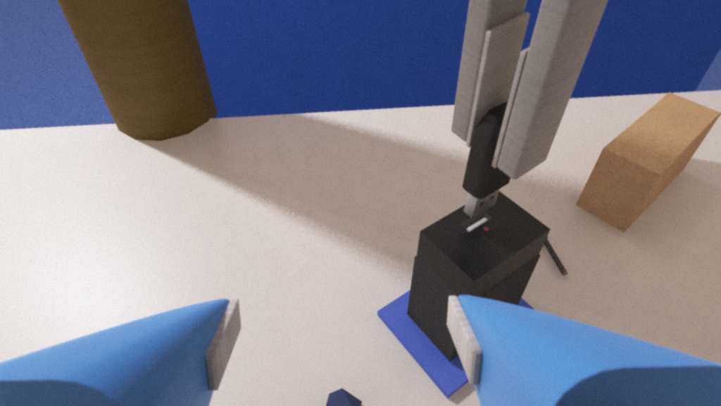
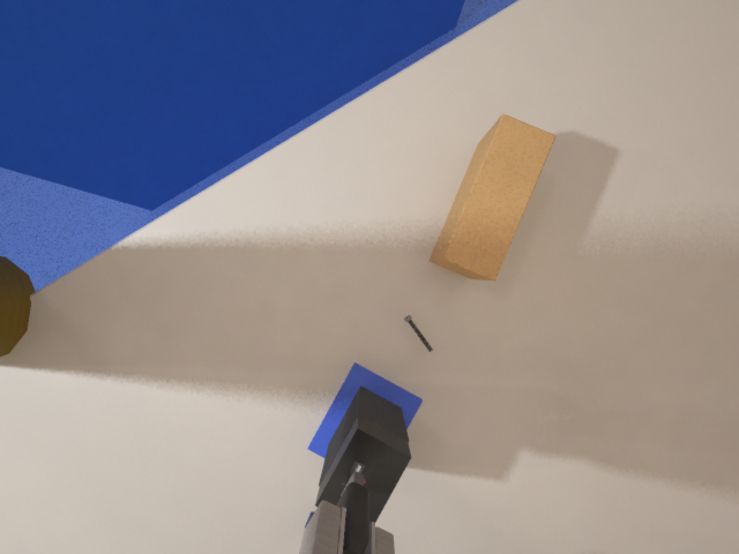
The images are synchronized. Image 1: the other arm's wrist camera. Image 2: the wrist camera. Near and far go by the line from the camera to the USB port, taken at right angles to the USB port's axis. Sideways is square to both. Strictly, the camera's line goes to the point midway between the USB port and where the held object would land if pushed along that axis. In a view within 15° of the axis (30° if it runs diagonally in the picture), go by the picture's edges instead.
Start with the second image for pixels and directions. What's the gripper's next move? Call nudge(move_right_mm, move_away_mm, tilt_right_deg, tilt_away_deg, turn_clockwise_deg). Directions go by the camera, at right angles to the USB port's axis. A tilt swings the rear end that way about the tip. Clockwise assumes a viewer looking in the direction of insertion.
nudge(0.0, 0.0, 0, 0, 0)
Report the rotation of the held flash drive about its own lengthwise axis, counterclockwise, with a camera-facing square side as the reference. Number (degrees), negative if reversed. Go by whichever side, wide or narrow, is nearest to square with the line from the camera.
-24
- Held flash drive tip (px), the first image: [479, 208]
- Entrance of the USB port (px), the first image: [475, 221]
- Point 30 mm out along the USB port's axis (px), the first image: [492, 159]
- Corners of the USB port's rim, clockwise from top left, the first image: [459, 224], [482, 210], [492, 217], [468, 232]
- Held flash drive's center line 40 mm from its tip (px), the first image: [503, 116]
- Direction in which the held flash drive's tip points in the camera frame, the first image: [0.00, 0.70, 0.72]
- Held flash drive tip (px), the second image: [352, 484]
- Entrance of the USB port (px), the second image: [353, 475]
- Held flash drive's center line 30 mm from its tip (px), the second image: [348, 536]
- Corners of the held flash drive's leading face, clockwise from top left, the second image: [354, 469], [363, 474], [350, 499], [341, 494]
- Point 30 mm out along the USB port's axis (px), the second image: [349, 522]
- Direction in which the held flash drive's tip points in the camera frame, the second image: [0.00, -0.01, 1.00]
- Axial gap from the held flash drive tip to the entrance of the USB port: 7 mm
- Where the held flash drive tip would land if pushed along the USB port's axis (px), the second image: [353, 475]
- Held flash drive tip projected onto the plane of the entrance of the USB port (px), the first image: [475, 221]
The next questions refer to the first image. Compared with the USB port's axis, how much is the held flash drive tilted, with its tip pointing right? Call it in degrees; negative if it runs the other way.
0
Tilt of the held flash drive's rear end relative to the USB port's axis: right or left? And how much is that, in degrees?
0°
